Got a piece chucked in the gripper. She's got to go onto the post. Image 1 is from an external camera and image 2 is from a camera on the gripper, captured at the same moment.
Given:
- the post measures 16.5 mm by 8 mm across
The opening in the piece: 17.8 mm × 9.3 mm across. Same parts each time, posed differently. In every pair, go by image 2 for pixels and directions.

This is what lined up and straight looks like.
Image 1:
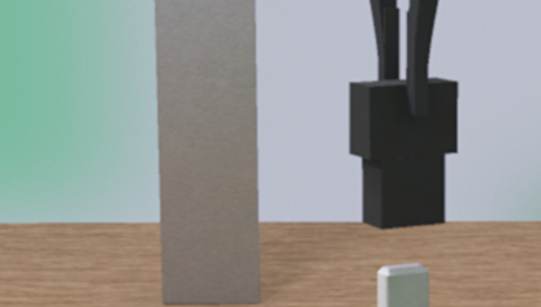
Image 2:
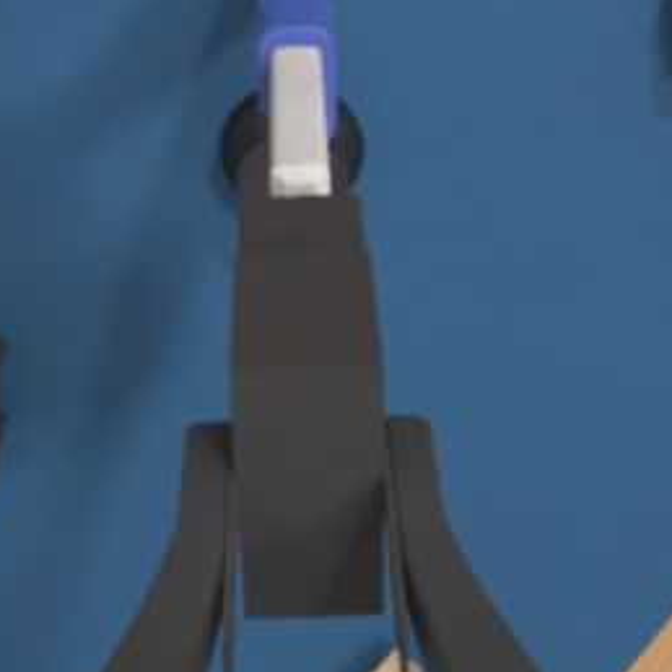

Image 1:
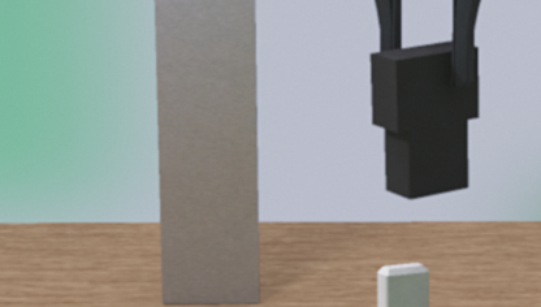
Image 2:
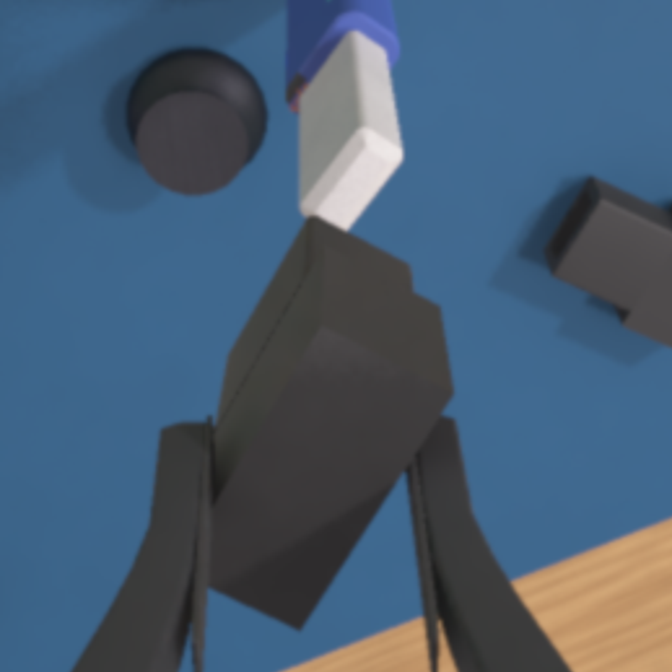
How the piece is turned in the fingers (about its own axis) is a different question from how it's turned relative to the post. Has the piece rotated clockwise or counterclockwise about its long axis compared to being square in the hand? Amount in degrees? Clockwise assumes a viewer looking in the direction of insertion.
30.3 degrees clockwise

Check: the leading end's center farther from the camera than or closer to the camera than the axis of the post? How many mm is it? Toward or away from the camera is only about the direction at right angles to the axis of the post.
6.8 mm farther

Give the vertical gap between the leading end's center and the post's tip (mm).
25.1

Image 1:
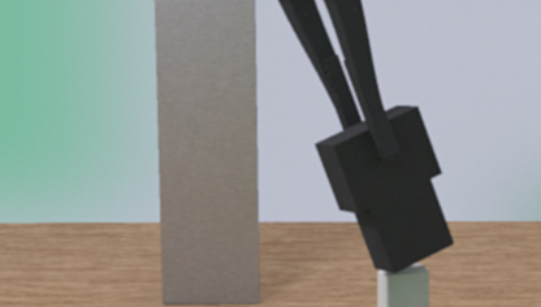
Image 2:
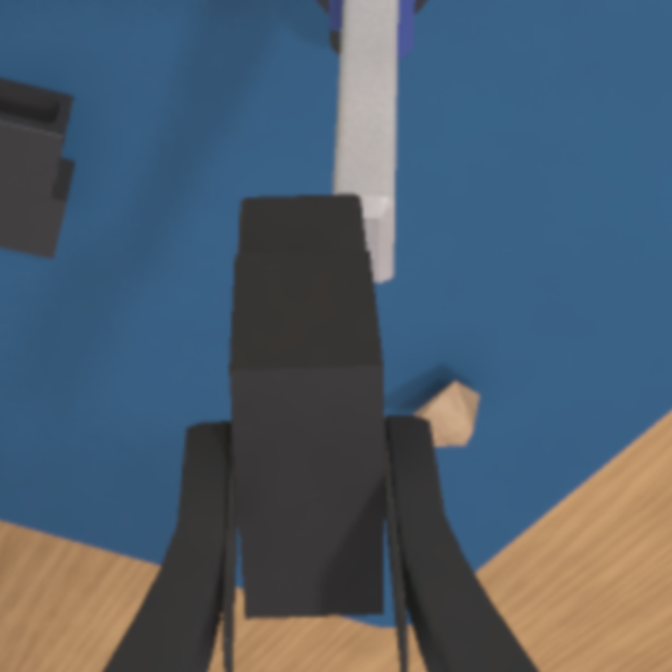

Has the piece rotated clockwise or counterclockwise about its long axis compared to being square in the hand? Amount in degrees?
0.0 degrees

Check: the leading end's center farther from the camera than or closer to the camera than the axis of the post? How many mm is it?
0.5 mm farther

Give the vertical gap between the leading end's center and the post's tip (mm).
4.6
